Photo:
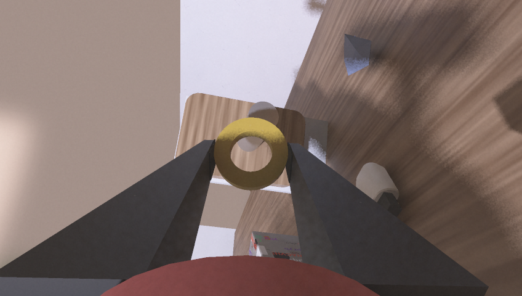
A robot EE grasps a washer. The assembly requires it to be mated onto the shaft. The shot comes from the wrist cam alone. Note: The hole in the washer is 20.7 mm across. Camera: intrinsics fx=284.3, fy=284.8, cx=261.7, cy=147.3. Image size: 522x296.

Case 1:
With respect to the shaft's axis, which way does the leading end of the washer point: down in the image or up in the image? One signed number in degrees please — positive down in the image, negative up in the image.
8
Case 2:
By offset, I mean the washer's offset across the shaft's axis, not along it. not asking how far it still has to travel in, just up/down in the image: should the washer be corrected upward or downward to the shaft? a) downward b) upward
b
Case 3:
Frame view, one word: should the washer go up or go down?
up
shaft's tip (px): (263, 116)
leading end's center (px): (251, 155)
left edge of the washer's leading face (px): (215, 156)
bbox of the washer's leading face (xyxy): [215, 123, 286, 190]
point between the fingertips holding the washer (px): (251, 153)
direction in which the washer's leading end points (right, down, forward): [-0.02, 0.35, 0.94]
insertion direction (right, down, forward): [-0.19, 0.21, 0.96]
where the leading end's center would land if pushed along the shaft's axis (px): (246, 160)
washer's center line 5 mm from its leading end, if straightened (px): (252, 153)
